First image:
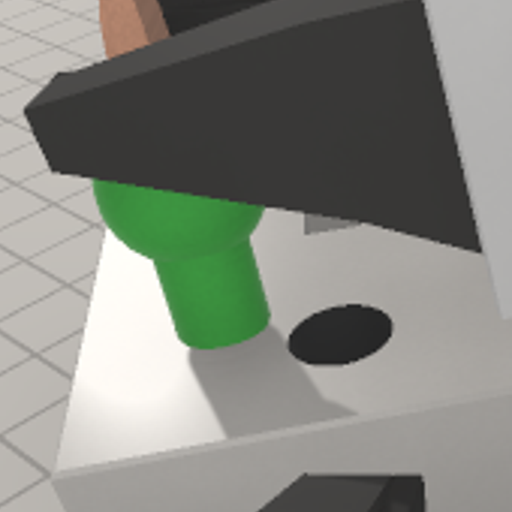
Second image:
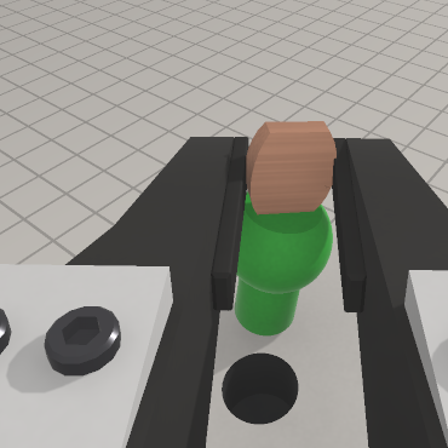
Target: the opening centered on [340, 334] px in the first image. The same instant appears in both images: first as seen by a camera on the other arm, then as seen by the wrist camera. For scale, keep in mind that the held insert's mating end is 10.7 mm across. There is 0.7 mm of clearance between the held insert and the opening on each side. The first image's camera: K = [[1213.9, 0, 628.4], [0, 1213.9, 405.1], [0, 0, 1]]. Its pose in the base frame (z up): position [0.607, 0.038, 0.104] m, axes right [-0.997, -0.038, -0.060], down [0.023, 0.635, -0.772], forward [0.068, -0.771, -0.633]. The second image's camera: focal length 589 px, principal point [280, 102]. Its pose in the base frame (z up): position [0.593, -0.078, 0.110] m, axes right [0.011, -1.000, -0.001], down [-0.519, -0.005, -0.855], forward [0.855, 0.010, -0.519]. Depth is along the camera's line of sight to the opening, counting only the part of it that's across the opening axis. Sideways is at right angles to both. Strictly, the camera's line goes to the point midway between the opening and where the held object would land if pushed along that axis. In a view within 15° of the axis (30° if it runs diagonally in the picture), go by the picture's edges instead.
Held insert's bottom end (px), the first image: [225, 328]
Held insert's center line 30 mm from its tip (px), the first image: [147, 71]
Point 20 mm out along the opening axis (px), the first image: [300, 181]
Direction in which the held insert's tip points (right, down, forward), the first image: [0.10, 0.85, 0.51]
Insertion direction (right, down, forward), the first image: [0.06, 0.77, 0.63]
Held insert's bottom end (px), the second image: [264, 312]
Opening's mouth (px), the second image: [260, 386]
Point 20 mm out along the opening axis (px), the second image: [257, 301]
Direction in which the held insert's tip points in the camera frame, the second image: [-0.14, 0.87, 0.48]
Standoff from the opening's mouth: 1.2 mm
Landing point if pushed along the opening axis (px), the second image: [264, 316]
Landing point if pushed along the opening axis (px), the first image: [228, 336]
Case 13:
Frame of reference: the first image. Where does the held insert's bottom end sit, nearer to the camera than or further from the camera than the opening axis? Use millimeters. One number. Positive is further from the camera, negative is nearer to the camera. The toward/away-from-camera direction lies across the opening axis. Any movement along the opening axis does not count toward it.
5.6
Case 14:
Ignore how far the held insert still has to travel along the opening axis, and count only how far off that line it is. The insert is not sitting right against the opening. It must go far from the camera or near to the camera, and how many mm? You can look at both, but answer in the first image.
Near to the camera, by 5.6 mm.
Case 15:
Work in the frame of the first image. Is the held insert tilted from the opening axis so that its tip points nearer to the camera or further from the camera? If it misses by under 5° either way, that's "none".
Nearer
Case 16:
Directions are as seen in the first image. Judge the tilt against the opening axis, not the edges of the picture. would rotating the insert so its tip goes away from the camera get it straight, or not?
yes
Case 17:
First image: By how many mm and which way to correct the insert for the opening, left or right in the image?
12.2 mm right
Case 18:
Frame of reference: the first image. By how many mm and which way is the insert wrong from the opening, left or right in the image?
12.2 mm left
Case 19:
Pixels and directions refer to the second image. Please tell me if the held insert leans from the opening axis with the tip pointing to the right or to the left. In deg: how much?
Left, 8°
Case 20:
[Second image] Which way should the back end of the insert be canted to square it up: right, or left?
It should be canted left.
